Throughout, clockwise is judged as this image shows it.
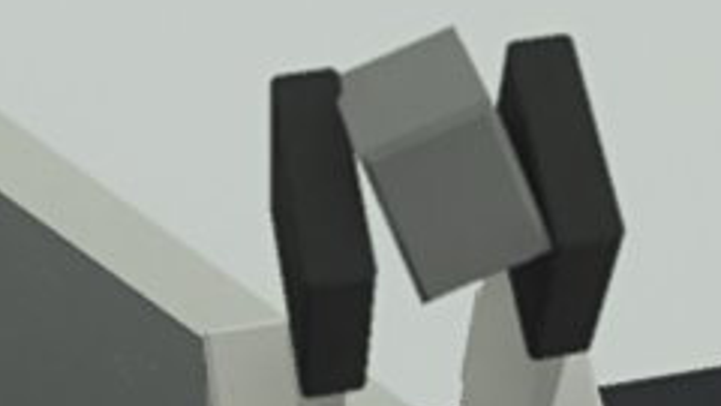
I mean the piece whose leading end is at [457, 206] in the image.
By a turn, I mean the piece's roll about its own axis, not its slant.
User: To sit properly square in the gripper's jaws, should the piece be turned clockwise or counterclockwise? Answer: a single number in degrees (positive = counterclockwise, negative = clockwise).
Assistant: -17

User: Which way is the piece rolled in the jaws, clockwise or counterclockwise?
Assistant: Counterclockwise
